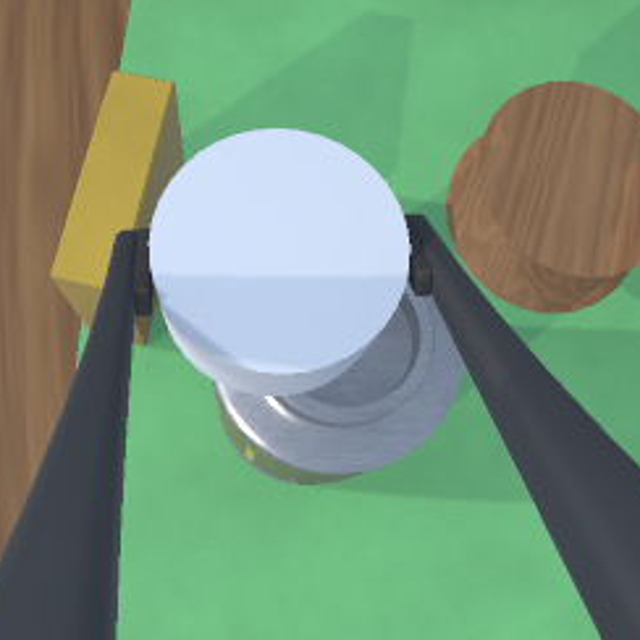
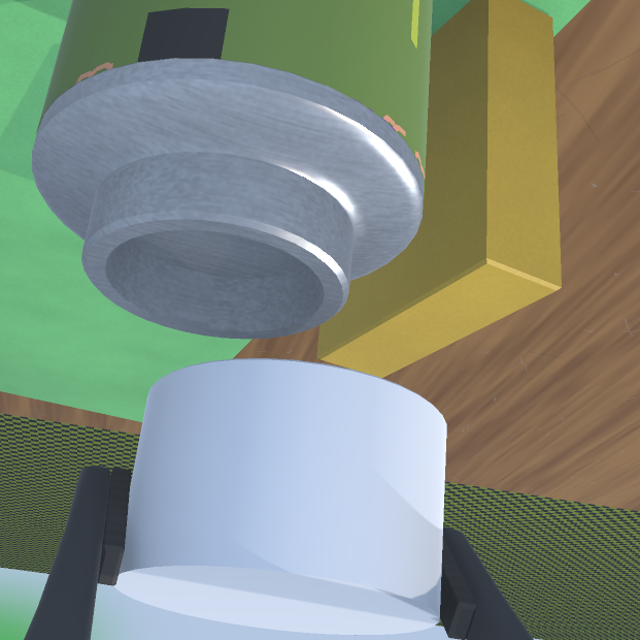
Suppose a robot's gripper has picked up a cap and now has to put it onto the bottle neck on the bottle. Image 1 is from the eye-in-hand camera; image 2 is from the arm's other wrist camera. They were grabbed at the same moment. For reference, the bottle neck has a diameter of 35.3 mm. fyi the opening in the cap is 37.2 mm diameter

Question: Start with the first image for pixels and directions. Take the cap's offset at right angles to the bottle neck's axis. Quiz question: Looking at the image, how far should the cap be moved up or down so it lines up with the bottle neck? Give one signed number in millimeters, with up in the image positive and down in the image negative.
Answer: -5.6 mm

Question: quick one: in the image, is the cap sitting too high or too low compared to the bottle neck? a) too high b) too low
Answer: a

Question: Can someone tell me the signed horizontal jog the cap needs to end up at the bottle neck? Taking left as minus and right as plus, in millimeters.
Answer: +15.0 mm
